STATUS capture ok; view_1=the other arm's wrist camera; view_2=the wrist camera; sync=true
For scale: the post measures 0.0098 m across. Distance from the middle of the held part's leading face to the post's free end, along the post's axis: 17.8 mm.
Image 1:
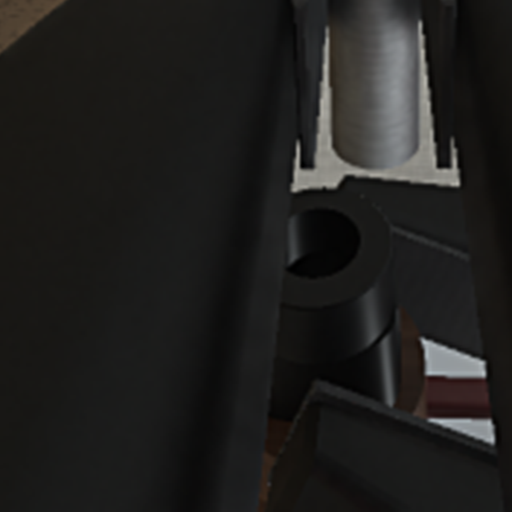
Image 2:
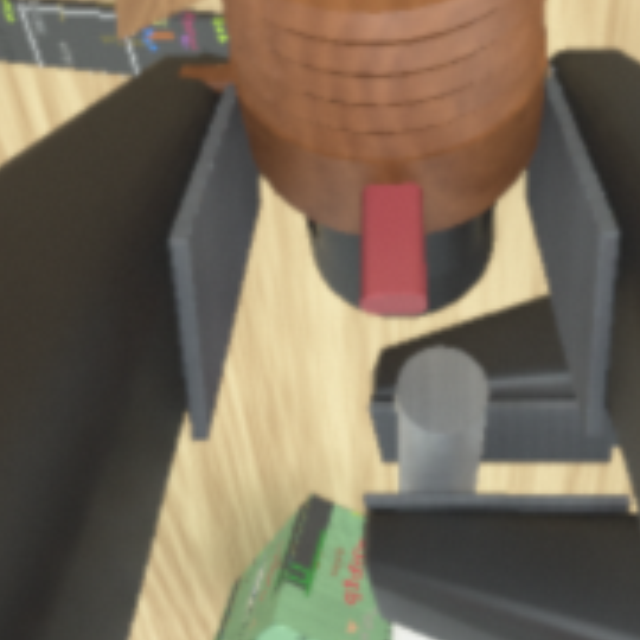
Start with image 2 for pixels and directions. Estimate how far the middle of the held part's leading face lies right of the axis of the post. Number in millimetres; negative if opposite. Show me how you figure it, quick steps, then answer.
Leading end at [402, 235], post at [442, 389]
Gap along the axis ≈ 17.8 mm
Pushed straight on, it lands at [403, 326]
Its miss has a component of 40.8 px left
Scale that way ≈ 9.03 px/mm
Offset = 40.8 / 9.03 = 4.5 mm
Answer: -4.5

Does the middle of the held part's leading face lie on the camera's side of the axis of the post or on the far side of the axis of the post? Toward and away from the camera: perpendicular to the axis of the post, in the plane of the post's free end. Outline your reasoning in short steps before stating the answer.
Image 2: leading end at [402, 235], post at [442, 389]
Image 1: leading end at [317, 241], post at [375, 139]
Let g be the gap along the axis, d the offset away from image 2's camera, and s the offset to the right in image 2
s ≈ -4.5 mm
In image 2 it looks 14.2 mm out along the axis: 0.44 g + 0.89 d + 0.04 s = 14.2
In image 1 it looks 11.5 mm out along the axis: 0.8 g + 0.6 s = 11.5
Solving: g = 17.7 mm, d = 7.4 mm
Answer: far side
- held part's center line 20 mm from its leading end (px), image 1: [327, 365]
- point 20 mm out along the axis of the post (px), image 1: [377, 286]
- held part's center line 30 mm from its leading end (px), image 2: [387, 25]
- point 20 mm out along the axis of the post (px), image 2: [447, 288]
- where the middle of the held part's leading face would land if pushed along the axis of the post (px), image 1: [312, 114]
